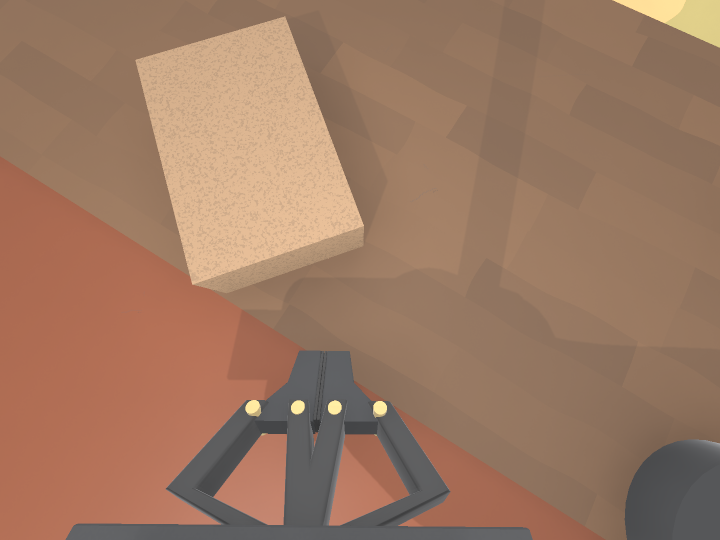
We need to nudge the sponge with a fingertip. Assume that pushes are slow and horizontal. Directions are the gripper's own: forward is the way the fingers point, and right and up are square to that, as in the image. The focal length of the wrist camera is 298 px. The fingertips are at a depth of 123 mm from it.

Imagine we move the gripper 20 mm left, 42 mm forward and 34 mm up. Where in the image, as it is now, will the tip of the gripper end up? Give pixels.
(284, 232)

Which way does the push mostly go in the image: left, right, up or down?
up

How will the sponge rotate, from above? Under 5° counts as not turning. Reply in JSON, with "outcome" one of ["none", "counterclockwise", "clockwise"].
{"outcome": "none"}

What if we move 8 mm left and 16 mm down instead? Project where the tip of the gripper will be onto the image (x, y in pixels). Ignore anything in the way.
(310, 378)

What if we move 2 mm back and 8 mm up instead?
(323, 350)
